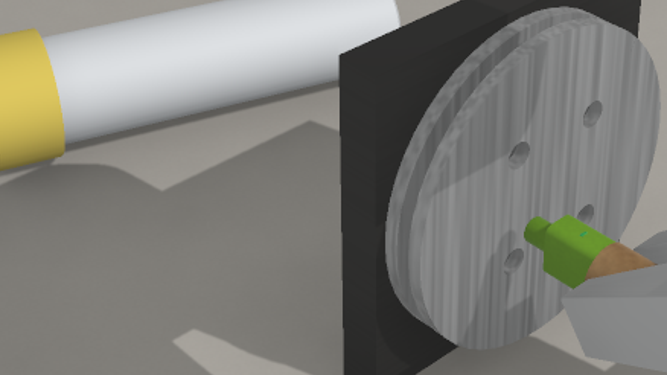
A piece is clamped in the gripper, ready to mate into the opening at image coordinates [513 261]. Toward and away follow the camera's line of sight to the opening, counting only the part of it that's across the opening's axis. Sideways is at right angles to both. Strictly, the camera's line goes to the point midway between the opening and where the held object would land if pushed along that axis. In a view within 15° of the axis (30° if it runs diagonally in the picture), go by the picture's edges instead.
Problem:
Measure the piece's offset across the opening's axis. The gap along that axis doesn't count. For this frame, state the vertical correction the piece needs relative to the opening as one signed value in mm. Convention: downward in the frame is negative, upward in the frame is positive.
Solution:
-7.1 mm
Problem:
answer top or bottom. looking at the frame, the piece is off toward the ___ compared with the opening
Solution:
top
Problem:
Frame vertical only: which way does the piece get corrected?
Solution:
Toward the bottom
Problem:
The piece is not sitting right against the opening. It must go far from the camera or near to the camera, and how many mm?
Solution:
Far from the camera, by 8.2 mm.
